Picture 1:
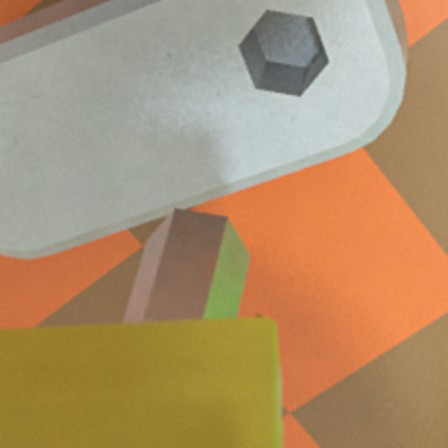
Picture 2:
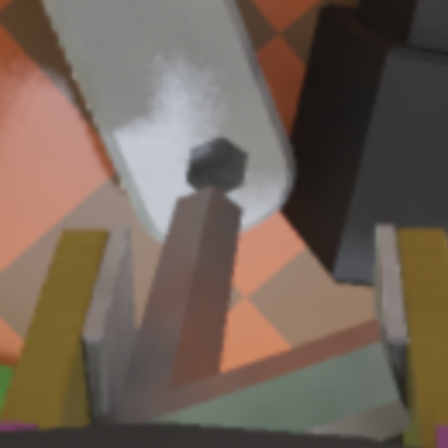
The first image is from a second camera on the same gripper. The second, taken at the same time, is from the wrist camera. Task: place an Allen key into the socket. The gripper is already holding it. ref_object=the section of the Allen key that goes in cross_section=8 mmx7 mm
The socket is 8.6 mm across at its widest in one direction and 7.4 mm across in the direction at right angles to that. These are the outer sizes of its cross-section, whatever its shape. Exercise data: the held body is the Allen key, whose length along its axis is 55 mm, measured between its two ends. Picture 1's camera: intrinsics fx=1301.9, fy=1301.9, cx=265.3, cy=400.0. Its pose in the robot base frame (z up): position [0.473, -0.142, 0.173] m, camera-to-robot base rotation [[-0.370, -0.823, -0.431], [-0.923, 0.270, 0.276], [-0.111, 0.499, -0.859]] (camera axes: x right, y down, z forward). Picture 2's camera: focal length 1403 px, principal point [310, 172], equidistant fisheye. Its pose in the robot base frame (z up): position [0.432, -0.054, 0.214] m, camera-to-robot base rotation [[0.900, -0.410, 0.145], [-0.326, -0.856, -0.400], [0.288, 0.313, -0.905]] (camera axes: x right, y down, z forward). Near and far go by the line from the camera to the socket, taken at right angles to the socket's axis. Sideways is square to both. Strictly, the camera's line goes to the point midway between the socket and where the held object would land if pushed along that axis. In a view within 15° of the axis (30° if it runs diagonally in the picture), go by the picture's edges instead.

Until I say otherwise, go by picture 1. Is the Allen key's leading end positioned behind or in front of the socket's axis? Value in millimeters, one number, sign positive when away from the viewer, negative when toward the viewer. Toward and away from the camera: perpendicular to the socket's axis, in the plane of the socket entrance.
8.2

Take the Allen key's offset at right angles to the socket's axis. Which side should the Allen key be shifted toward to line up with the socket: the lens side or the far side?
the lens side

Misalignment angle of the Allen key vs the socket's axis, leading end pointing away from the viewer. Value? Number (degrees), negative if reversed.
-16

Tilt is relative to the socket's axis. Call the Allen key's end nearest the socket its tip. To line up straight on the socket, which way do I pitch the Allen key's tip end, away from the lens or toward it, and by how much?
Away from the lens, 16°

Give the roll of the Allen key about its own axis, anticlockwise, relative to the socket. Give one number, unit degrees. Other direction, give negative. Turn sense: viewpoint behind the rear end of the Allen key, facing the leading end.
1

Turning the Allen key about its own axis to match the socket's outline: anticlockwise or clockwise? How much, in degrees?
1° clockwise
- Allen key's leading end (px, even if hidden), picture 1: [200, 243]
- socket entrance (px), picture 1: [283, 53]
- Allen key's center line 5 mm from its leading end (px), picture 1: [188, 286]
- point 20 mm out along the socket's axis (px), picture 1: [258, 122]
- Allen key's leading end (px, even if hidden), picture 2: [207, 220]
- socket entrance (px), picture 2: [216, 168]
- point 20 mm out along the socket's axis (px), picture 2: [257, 224]
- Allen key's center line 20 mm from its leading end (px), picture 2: [192, 291]
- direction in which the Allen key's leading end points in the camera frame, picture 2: [0.00, -0.29, 0.96]
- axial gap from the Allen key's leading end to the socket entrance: 27.2 mm
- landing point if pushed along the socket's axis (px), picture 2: [158, 143]
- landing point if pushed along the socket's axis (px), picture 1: [244, 130]
